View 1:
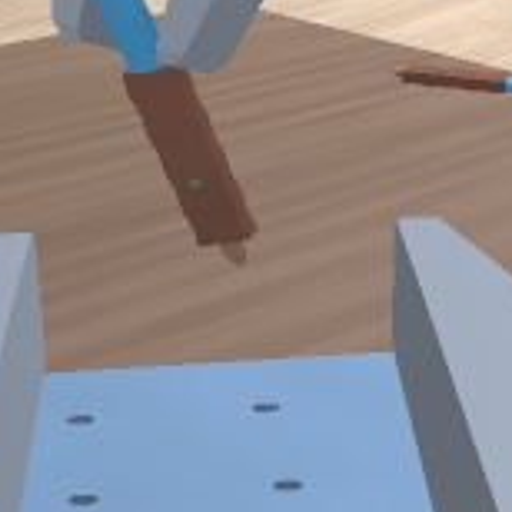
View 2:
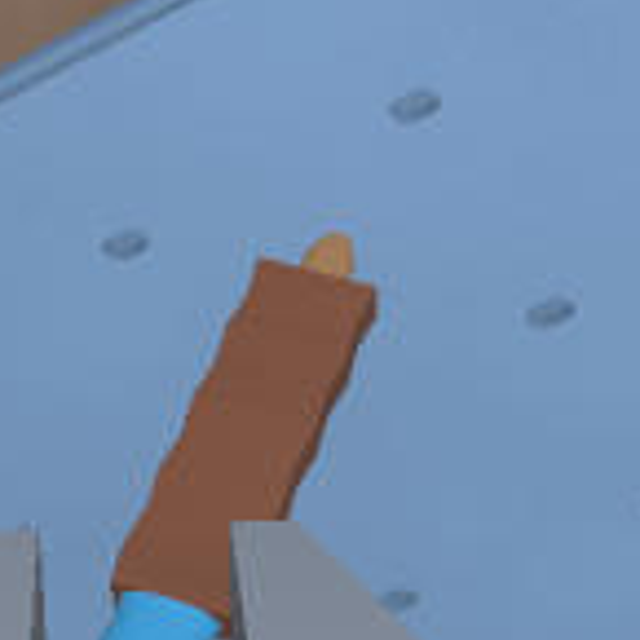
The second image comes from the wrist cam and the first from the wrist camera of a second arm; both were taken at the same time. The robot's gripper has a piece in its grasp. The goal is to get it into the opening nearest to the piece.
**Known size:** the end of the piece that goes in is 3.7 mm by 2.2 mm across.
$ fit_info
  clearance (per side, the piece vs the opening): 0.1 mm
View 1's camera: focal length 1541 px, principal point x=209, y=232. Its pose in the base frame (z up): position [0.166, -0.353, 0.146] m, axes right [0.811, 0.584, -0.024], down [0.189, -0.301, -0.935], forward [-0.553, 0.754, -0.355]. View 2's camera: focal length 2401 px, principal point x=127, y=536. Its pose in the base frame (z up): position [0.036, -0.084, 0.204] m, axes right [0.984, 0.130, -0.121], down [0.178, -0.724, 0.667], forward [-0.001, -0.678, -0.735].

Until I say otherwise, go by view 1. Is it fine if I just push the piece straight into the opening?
Not yet. Tilt the piece's tail end 21° right and 7° away from the camera, pivoting on its tip. Turn it 32° counterclockwise, as seen from its tail end. Shift the piece 3.4 mm right and 4.0 mm towards the camera. Then guide it straight in.
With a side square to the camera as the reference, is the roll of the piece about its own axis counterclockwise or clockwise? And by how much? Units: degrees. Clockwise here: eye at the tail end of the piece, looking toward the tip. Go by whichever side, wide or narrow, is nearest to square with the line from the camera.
Unclear from this view: somewhere between 45° clockwise and 16° counterclockwise. I'd look again from closer, or from another side.
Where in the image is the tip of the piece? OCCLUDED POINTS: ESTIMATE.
x=240, y=263
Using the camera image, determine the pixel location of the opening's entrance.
x=265, y=407
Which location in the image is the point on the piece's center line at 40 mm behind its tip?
x=130, y=21
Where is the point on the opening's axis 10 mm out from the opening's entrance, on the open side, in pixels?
x=264, y=346
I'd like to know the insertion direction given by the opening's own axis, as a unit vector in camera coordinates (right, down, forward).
[0.02, 0.93, 0.35]
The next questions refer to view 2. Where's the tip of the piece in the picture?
x=339, y=238
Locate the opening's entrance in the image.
x=415, y=105
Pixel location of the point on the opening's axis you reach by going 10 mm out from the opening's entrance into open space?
x=410, y=176
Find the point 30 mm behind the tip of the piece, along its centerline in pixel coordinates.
x=187, y=574
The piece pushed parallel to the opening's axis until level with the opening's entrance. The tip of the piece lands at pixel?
x=355, y=79
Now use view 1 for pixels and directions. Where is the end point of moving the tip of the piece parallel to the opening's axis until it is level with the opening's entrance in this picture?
x=242, y=395
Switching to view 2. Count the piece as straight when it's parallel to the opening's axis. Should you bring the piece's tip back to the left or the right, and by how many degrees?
The left, 15°
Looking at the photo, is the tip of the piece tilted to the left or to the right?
To the right.
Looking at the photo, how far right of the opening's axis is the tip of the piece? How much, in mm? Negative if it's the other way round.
-4.8
